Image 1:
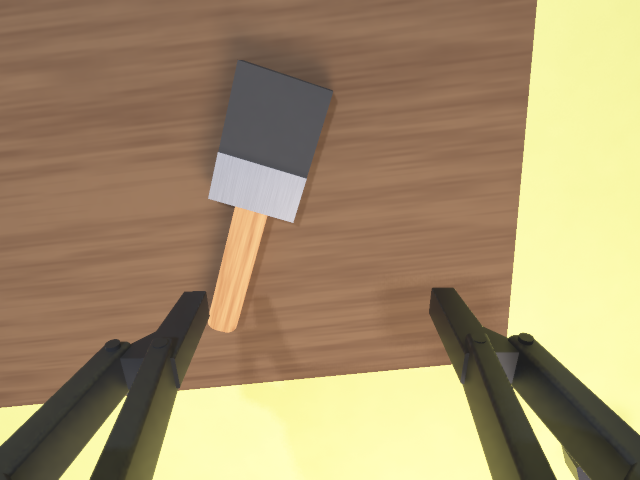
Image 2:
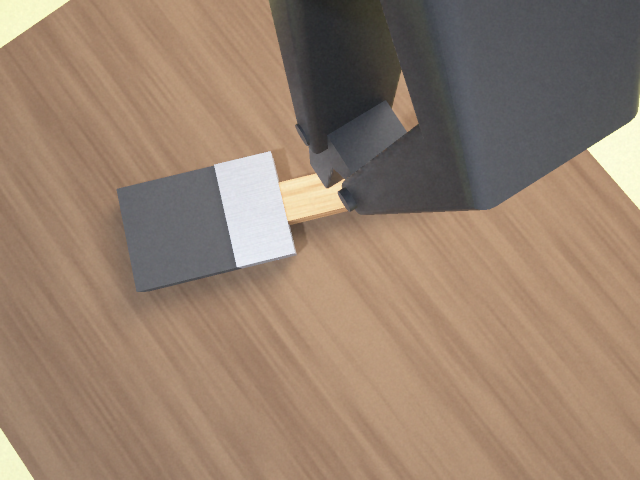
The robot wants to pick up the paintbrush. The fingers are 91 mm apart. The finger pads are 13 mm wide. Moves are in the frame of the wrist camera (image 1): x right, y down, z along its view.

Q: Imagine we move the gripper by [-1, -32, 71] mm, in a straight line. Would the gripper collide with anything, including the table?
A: Yes.

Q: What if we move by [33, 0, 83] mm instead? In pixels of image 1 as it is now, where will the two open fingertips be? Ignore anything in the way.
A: [299, 282] and [447, 280]

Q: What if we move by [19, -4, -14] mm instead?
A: [248, 300] and [490, 296]
